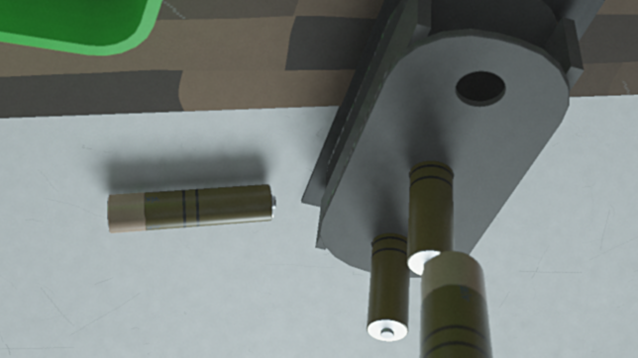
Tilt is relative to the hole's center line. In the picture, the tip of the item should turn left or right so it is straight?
right
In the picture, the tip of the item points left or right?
left
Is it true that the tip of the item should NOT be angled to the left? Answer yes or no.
yes
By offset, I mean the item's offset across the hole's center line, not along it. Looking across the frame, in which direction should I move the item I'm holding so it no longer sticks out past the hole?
To the right.
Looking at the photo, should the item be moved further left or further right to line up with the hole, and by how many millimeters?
Further right, 6 mm
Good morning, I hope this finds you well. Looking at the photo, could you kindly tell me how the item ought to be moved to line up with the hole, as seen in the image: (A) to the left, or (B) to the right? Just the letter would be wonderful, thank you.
B
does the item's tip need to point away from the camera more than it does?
no
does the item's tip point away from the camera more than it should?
yes
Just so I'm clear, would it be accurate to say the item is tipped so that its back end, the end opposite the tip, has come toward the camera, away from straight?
Yes
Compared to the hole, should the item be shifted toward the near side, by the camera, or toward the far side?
Toward the far side, 8 mm.
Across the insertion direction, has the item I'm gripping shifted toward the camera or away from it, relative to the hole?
It has shifted toward the camera.
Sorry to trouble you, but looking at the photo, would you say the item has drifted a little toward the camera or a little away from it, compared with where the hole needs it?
toward
